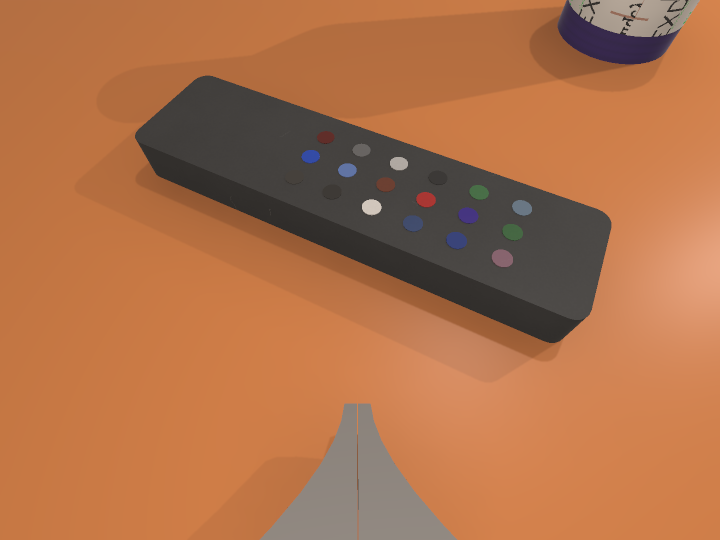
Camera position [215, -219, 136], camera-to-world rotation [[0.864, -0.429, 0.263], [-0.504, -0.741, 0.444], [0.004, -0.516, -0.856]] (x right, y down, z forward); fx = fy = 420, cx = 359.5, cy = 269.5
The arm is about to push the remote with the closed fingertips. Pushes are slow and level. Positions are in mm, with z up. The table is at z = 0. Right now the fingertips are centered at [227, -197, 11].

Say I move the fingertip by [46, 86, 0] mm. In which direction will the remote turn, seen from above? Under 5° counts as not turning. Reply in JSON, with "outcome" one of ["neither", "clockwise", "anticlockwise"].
{"outcome": "neither"}
